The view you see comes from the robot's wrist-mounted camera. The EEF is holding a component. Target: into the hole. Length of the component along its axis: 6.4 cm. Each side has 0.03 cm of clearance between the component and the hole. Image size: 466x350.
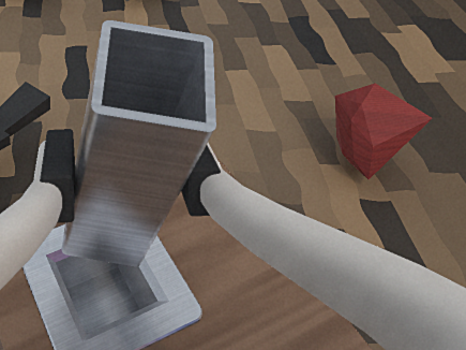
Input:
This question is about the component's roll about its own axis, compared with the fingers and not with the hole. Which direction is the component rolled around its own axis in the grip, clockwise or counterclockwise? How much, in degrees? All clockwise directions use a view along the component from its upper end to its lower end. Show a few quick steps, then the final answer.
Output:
Across its lower end, its midline runs from [66, 214] to [143, 227]
Square in the fingers, that would run from [66, 220] to [143, 221]
So it's rolled about 9° clockwise
So: clockwise, 9°
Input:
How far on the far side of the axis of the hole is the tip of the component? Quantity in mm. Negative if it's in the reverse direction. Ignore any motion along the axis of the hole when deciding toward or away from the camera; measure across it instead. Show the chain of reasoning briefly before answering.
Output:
Lower end at [105, 221], hole at [105, 277]
Gap along the axis ≈ 17.4 mm
Pushed straight in, it lands at [102, 257]
Its miss has a component of 19.9 px to the far side
Scale that way ≈ 3.52 px/mm
Offset = 19.9 / 3.52 = 5.7 mm
So: 5.7
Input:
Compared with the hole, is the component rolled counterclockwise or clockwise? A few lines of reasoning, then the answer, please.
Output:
Across its lower end, its midline runs from [66, 214] to [143, 227]
Matched to the hole, that would run from [69, 235] to [139, 207]
So it's rolled about 31° clockwise
So: clockwise
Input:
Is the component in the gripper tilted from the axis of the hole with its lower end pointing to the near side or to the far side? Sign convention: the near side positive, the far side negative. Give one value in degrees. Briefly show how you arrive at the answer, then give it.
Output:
Lower end at [105, 221]
50 mm back along its center line: [140, 117]
If it were straight, that would be at [115, 78]
The difference has a component of 32.4 px to the near side
At about 3.69 px/mm, that's 32.4 / 3.69 = 8.8 mm
Its upper end leans asin(8.8 / 50) = 10° that way, so its lower end points to the far side
So: -10
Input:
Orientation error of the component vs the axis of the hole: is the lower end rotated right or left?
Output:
left
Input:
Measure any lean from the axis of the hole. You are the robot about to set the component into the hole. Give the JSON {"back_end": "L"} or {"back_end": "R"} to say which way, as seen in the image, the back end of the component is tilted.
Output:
{"back_end": "R"}
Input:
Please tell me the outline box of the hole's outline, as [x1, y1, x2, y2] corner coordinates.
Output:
[55, 231, 158, 330]
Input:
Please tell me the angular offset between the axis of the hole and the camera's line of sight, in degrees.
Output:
28°
